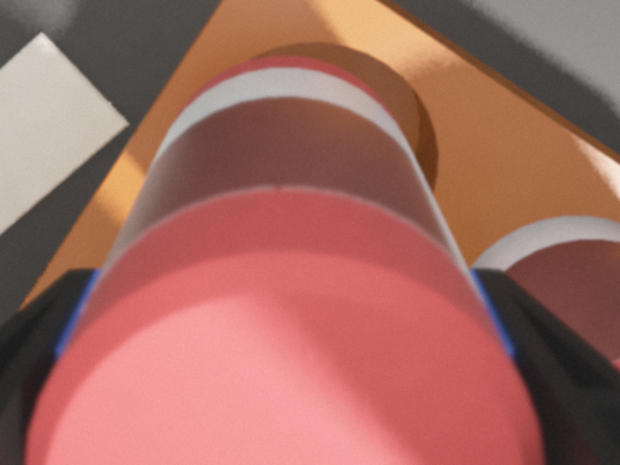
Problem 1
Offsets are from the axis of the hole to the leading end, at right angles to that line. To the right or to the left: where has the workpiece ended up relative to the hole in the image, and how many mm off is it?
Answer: To the left, 4.8 mm
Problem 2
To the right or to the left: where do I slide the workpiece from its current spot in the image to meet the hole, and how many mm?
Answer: To the right, 4.8 mm
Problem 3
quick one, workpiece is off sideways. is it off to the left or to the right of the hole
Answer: to the left
